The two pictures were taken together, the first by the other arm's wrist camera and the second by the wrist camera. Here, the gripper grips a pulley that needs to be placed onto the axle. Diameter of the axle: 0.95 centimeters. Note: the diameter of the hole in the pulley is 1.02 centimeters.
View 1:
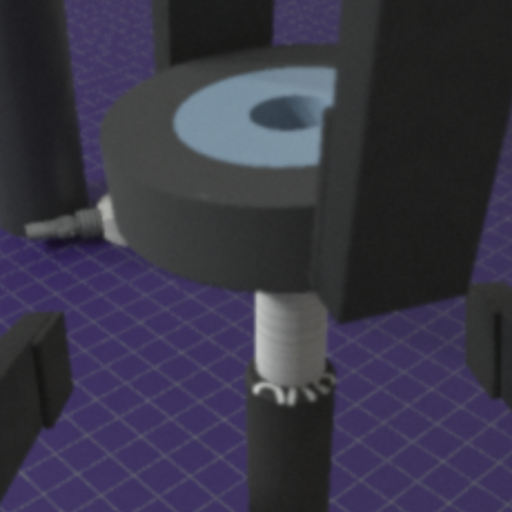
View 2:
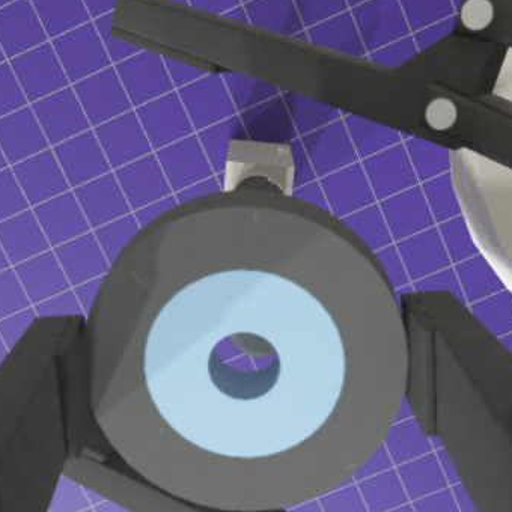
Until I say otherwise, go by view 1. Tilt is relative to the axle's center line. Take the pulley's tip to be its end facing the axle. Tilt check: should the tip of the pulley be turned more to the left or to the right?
left

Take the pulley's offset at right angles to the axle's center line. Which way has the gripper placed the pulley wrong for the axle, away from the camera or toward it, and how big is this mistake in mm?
Away from the camera, 2.1 mm.
